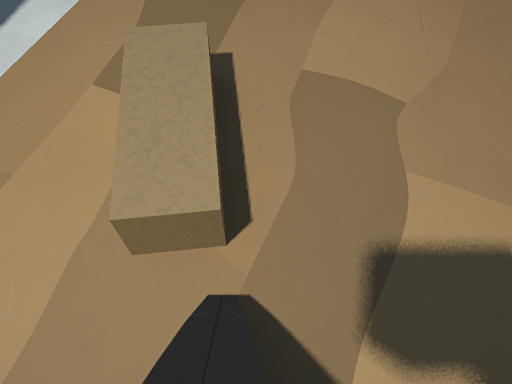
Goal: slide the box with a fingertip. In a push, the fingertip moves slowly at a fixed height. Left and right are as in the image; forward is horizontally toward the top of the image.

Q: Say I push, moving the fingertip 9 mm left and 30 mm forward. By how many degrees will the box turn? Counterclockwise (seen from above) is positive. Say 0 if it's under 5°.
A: 0
